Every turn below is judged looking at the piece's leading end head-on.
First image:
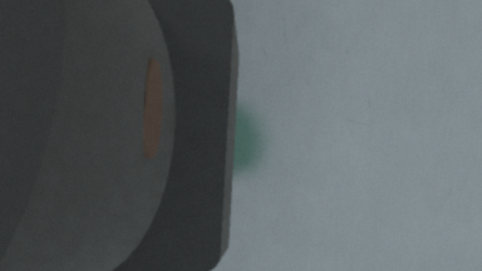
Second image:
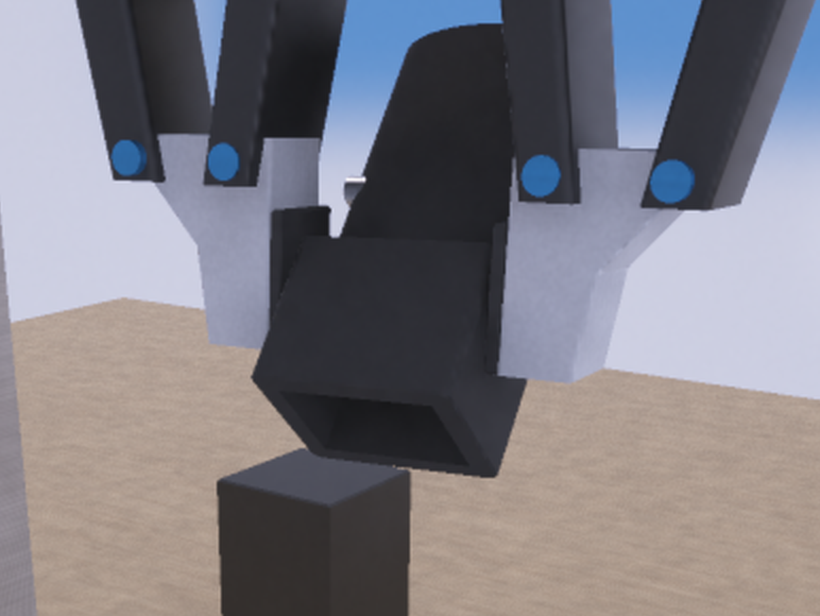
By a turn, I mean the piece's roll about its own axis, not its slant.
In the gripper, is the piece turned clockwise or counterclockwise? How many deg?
Counterclockwise, 2°
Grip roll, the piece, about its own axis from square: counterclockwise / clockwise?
Counterclockwise
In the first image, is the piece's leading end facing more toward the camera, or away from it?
Away
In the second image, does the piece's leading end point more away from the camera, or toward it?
Toward
